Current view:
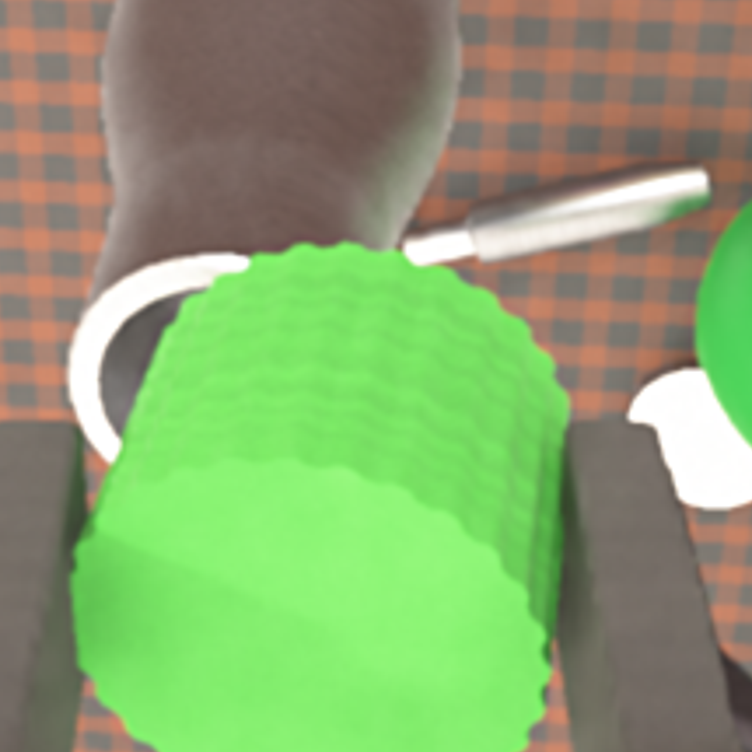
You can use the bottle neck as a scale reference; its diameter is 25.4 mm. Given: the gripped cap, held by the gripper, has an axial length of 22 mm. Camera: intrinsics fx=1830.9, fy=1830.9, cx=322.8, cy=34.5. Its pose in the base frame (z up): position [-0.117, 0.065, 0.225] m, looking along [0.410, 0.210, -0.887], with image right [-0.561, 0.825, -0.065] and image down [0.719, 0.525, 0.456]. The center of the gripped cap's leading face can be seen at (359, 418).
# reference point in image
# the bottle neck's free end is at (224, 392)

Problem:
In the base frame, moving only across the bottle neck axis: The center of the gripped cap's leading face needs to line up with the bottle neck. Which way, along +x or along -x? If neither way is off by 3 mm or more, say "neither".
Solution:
+x
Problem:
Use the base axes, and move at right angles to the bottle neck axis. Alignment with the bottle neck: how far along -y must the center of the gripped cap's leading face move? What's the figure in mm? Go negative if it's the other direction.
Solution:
5.7
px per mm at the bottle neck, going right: 12.5
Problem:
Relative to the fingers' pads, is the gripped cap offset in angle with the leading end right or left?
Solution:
right
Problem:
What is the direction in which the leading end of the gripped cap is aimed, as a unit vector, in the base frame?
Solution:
[-0.09, 0.08, -0.99]
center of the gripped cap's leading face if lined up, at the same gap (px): (208, 479)
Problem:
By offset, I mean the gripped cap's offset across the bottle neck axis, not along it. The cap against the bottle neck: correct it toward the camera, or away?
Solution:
away
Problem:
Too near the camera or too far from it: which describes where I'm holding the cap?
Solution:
Too near the camera.
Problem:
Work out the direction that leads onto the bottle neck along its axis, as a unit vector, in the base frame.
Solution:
[0.00, 0.00, -1.00]
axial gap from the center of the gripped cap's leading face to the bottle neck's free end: 10.3 mm
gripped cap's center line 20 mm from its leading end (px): (307, 624)
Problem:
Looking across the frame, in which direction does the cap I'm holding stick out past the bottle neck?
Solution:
To the right.
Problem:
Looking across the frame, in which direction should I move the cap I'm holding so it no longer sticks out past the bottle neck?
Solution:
To the left.
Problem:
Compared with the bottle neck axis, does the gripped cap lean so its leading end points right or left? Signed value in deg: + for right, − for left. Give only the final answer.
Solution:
6
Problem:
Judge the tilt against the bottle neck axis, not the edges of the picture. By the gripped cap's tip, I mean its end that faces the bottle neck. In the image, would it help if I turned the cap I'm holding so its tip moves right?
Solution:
No
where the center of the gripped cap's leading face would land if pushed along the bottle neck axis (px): (365, 333)
